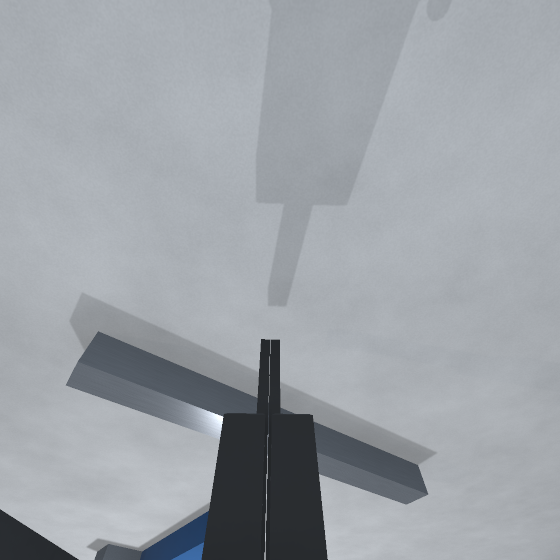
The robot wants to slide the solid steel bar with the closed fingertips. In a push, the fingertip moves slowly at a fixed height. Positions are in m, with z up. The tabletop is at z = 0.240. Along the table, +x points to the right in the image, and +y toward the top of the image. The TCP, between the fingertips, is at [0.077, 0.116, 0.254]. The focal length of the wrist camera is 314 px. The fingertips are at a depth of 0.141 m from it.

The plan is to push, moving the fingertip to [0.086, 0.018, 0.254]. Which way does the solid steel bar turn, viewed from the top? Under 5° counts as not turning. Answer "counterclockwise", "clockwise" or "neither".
neither

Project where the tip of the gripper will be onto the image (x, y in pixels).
[286, 458]

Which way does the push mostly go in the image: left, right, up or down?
down

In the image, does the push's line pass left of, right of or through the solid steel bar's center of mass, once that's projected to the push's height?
Through it

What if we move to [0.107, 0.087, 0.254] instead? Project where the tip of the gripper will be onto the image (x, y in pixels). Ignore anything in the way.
[330, 388]
